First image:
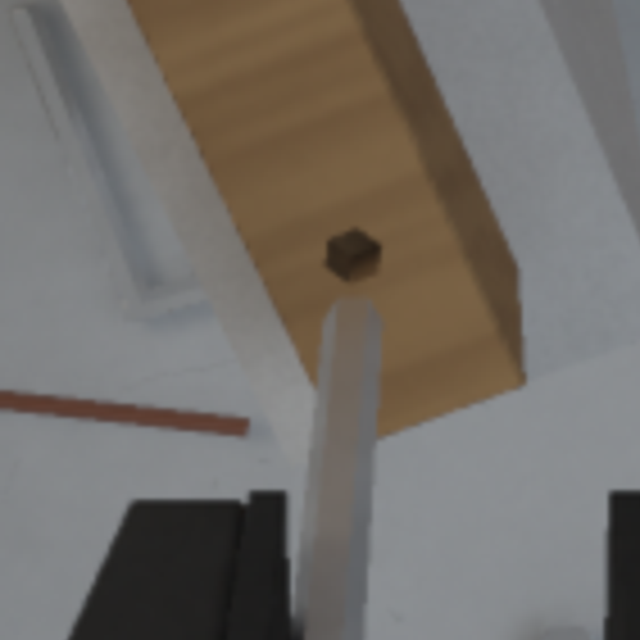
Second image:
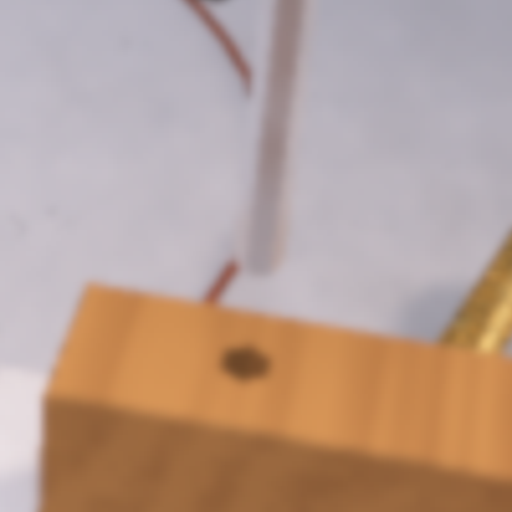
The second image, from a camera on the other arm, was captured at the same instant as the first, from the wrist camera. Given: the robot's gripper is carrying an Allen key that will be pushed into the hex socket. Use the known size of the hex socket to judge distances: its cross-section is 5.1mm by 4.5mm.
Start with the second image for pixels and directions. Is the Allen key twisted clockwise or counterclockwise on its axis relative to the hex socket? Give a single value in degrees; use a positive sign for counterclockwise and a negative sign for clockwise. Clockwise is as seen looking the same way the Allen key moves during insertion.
-22
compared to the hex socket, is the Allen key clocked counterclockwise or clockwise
clockwise
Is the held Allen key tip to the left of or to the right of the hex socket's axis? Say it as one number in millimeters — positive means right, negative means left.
0.1
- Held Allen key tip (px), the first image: (353, 319)
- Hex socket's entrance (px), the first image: (353, 256)
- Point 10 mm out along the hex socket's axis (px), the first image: (348, 312)
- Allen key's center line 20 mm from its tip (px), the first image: (342, 452)
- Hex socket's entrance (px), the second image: (245, 363)
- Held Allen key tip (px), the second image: (257, 263)
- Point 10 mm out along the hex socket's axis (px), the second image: (255, 275)
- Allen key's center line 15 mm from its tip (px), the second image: (275, 118)
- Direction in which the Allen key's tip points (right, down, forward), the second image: [-0.09, 0.84, 0.54]
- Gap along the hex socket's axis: 11.8 mm
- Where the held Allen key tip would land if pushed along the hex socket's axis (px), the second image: (245, 367)
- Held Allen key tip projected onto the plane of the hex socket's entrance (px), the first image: (359, 252)
